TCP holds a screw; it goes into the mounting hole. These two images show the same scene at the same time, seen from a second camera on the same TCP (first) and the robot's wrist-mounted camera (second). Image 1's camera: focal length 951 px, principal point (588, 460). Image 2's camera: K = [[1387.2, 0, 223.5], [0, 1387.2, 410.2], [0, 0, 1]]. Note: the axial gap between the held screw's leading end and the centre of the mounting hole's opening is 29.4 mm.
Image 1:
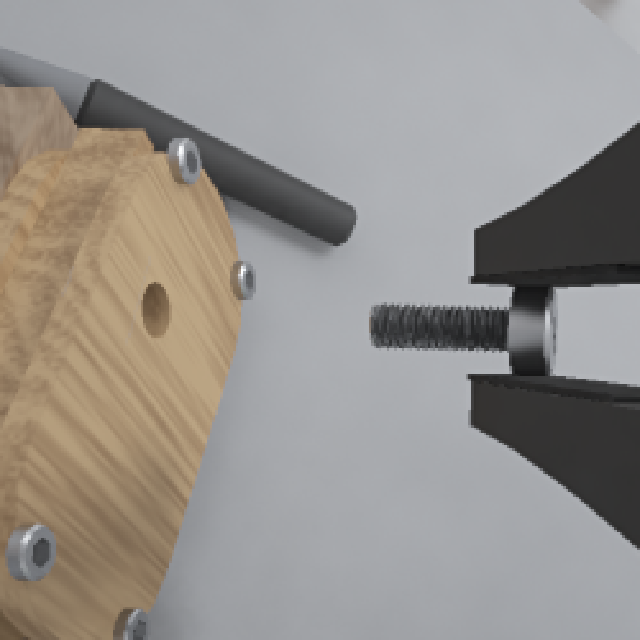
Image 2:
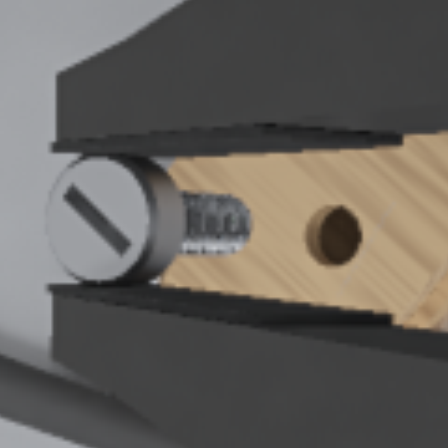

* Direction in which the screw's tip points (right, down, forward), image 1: [-1.00, -0.04, 0.05]
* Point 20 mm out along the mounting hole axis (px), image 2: (254, 234)
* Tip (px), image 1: (374, 325)
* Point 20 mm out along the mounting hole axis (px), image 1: (307, 316)
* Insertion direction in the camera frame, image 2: [0.48, -0.10, 0.87]
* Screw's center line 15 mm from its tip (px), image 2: (146, 221)
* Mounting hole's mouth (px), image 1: (156, 310)
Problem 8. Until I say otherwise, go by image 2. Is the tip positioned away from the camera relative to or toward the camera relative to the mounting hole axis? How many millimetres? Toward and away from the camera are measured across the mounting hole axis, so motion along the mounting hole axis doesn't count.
1.9 mm toward
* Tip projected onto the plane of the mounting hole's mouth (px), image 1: (149, 317)
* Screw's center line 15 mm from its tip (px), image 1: (492, 329)
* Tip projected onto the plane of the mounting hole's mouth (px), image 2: (347, 229)
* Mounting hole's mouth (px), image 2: (332, 236)
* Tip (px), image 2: (227, 224)
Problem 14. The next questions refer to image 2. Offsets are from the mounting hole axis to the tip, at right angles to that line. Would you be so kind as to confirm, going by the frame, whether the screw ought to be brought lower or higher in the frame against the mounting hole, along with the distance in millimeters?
Lower, 0.9 mm
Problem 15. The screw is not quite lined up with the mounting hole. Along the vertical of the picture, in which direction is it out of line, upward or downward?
Upward
